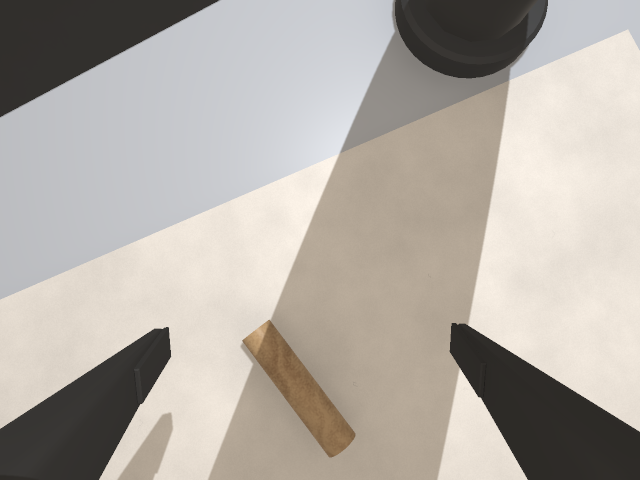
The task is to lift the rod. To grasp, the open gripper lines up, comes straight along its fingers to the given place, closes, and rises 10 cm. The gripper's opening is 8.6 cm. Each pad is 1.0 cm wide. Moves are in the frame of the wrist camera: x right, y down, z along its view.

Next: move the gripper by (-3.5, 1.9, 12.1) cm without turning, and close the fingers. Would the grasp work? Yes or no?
No
